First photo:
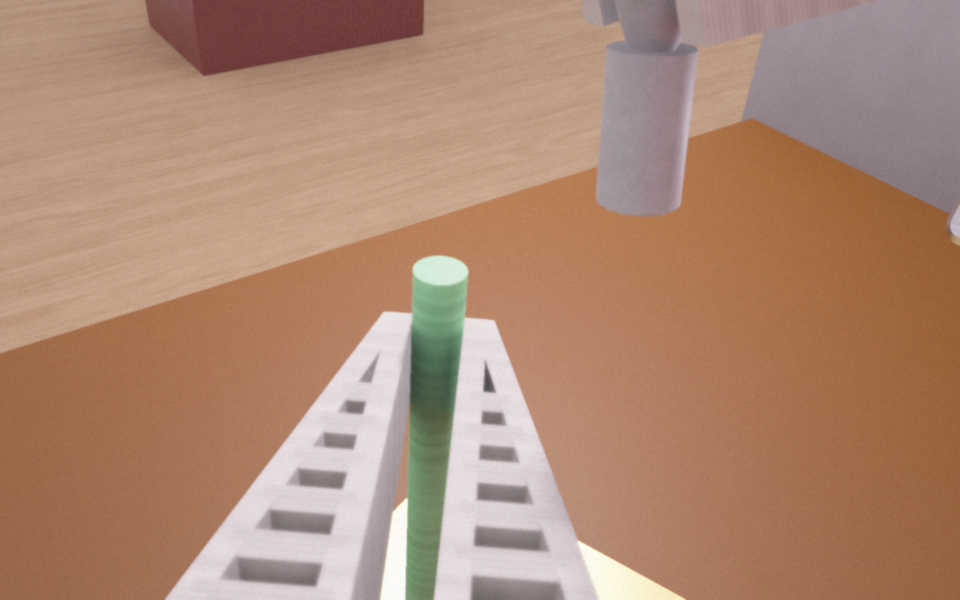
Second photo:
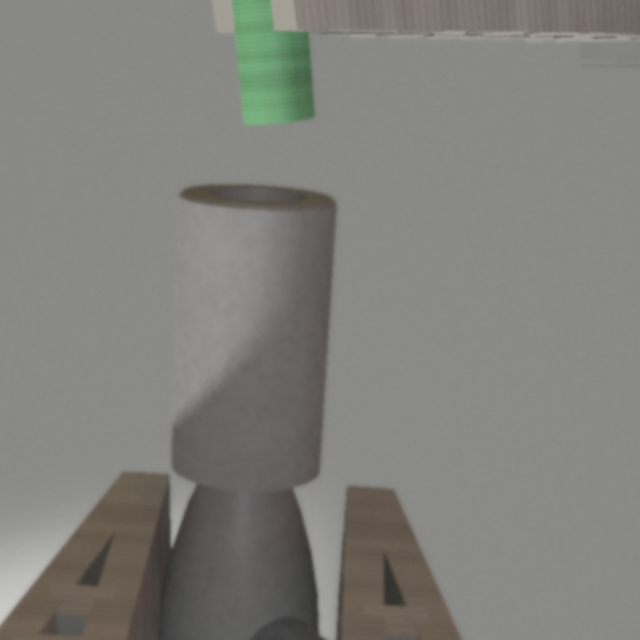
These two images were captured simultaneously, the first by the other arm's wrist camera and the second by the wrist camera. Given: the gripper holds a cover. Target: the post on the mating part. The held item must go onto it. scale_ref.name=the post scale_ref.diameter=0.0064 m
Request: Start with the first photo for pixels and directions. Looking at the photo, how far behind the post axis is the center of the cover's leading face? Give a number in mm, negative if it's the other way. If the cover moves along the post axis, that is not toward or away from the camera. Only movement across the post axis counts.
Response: +19.1
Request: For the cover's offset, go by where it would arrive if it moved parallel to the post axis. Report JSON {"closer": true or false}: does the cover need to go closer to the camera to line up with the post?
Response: {"closer": true}
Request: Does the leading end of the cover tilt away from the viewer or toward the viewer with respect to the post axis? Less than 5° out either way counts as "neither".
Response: Toward
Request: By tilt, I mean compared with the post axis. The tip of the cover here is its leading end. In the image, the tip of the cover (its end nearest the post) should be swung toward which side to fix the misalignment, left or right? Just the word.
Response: left
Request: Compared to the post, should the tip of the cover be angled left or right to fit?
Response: Left.
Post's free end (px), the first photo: (440, 270)
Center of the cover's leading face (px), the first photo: (637, 202)
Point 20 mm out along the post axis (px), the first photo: (448, 106)
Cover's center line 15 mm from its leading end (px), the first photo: (648, 87)
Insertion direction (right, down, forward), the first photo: [-0.07, 0.83, 0.55]
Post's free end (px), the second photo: (279, 119)
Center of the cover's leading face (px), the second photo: (258, 194)
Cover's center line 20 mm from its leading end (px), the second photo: (245, 468)
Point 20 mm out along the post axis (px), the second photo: (298, 338)
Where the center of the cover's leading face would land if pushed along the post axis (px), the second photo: (255, 161)
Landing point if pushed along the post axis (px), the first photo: (634, 217)
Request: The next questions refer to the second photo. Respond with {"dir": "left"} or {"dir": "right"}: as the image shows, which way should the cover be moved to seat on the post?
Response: {"dir": "right"}
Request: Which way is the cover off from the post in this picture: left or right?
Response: left
